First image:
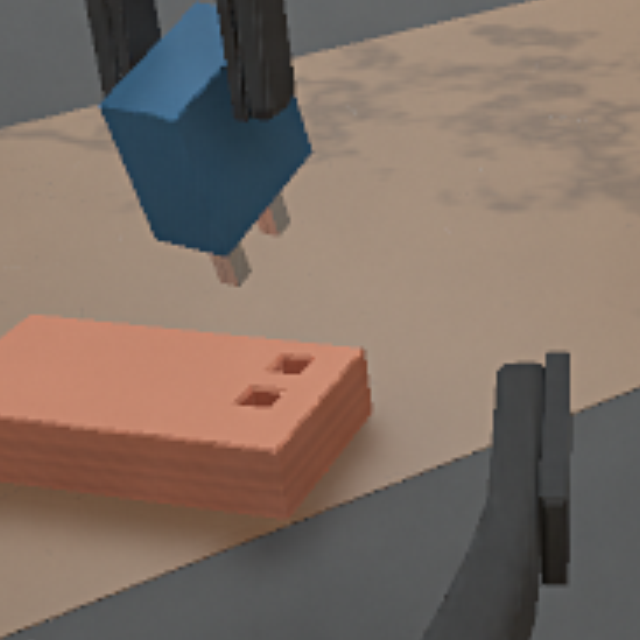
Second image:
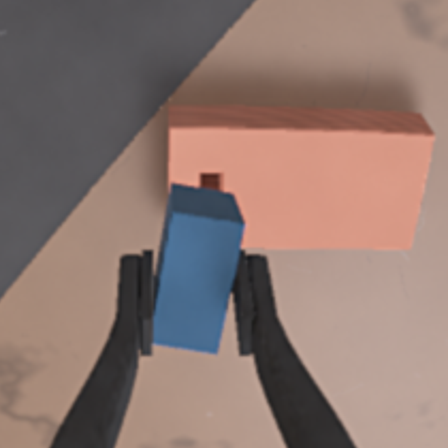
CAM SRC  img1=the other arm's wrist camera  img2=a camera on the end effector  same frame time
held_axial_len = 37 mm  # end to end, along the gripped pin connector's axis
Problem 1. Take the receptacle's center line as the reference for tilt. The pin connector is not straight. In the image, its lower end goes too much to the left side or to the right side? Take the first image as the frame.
right
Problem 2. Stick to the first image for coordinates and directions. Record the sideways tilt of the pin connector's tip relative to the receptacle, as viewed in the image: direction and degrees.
Right, 9°
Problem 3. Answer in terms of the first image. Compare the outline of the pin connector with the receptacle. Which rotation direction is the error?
Clockwise
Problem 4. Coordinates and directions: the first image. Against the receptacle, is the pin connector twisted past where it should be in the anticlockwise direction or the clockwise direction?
clockwise
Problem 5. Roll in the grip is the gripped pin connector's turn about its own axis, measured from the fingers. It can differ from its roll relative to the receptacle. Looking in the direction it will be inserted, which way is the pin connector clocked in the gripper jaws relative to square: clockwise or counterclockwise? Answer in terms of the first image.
Clockwise
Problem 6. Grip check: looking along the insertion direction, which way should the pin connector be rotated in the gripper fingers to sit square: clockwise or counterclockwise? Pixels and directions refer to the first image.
Counterclockwise
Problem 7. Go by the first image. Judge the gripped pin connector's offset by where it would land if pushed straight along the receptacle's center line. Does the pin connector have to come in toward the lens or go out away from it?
out
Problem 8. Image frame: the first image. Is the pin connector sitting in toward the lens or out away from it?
in
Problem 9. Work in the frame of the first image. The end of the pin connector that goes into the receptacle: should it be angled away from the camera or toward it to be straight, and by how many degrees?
Toward the camera, 16°
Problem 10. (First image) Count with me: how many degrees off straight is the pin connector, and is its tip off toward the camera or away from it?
16 degrees, away from the camera.
